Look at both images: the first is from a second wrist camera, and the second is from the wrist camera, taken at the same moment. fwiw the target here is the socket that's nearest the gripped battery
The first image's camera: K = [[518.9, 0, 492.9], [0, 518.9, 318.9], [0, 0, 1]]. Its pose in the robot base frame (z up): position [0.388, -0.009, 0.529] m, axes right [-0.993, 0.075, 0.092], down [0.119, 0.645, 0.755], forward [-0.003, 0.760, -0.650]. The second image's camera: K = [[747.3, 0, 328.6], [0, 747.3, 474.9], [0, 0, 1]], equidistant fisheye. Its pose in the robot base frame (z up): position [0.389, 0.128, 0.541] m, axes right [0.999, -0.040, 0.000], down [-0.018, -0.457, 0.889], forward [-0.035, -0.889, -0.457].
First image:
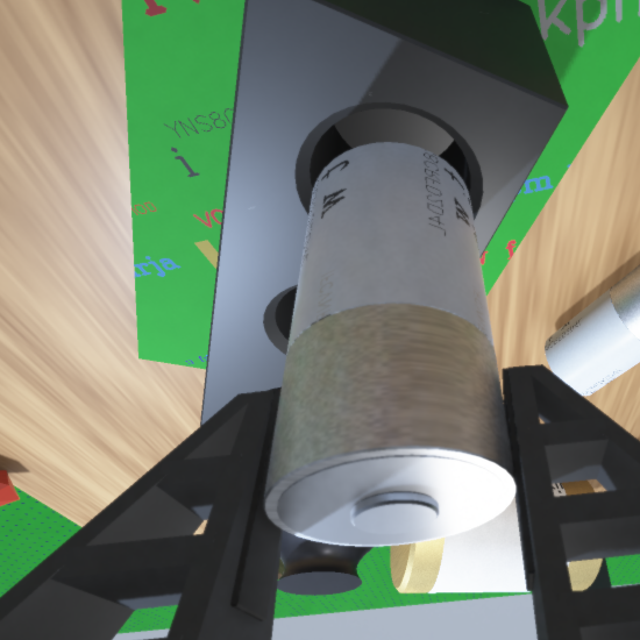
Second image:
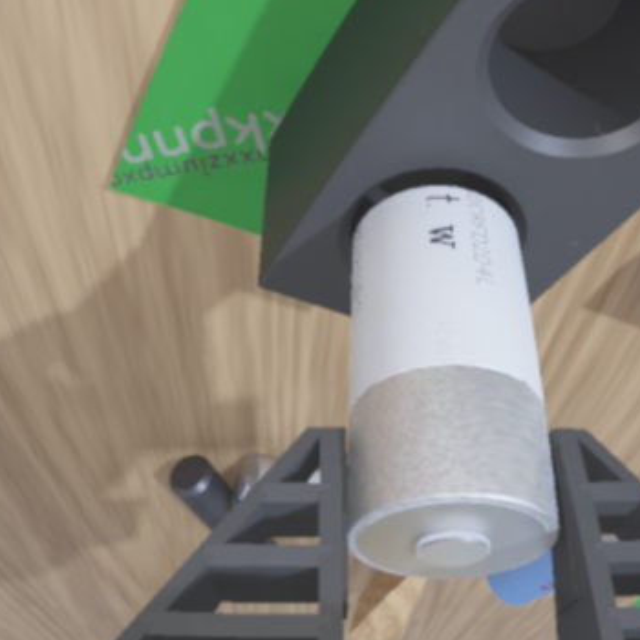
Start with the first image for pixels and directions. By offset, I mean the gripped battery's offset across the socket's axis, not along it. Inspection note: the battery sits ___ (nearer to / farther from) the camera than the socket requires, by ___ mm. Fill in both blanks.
Farther from, 1.7 mm

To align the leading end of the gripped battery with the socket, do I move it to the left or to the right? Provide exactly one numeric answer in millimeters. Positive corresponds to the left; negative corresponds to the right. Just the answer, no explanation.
0.5

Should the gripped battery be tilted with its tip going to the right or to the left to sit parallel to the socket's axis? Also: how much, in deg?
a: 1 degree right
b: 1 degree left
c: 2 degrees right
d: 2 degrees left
c
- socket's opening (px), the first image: [391, 191]
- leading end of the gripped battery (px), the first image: [393, 211]
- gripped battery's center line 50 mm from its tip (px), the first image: [395, 507]
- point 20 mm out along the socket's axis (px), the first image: [387, 273]
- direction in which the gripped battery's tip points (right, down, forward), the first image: [-0.13, -0.76, 0.64]
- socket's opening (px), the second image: [433, 240]
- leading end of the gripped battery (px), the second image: [435, 247]
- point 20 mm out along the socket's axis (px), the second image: [444, 337]
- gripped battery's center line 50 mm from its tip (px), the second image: [452, 544]
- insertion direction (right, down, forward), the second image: [0.00, -0.89, 0.46]
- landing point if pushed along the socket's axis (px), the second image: [433, 232]
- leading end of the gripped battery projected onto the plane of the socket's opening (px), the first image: [394, 199]
